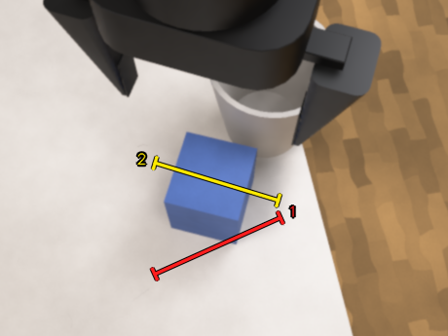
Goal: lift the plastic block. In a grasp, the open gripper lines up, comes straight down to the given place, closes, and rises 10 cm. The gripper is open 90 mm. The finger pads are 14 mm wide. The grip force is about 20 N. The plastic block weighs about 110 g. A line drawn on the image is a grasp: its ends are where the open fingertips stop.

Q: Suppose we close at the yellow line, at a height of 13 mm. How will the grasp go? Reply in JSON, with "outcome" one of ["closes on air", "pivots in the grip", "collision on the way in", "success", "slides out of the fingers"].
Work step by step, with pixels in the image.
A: Open fingertips: (155, 162) and (278, 200)
Way in: clear.
The fingers overlap it by 41 mm from their tips.
Width at the pads: 47 mm
Once gripped, the pads press on it head-on.
Weight: about 110 g
Center of mass: (212, 190), 12 mm horizontally from the middle of where it's gripped
The pads can hold that.
Answer: {"outcome": "success"}
